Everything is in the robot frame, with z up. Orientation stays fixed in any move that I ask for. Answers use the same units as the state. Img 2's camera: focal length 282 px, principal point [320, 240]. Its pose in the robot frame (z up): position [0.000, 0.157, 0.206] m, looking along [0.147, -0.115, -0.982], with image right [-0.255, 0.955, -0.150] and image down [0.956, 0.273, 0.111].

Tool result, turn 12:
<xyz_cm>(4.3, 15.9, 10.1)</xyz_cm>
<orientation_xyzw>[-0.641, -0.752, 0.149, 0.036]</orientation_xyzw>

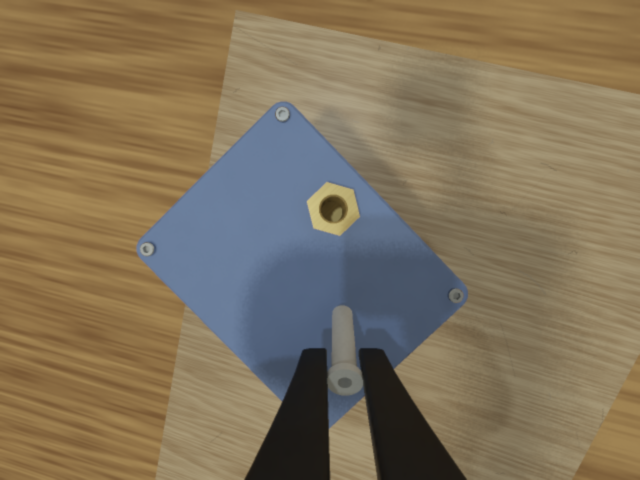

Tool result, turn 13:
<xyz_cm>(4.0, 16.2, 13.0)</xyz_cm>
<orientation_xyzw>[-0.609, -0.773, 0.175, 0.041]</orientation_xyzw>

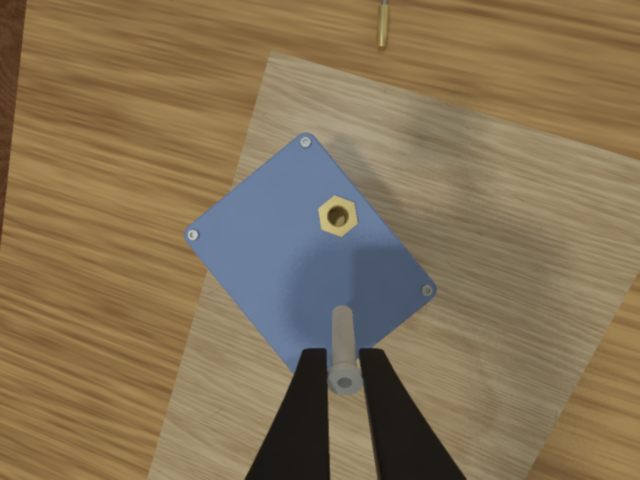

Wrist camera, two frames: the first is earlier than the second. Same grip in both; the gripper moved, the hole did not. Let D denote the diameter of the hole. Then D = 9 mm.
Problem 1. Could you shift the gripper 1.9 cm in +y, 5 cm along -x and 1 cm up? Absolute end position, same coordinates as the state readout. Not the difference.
(-1.0, 18.1, 14.0)

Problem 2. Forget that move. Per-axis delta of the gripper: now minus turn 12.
(-0.3, 0.3, 2.9)
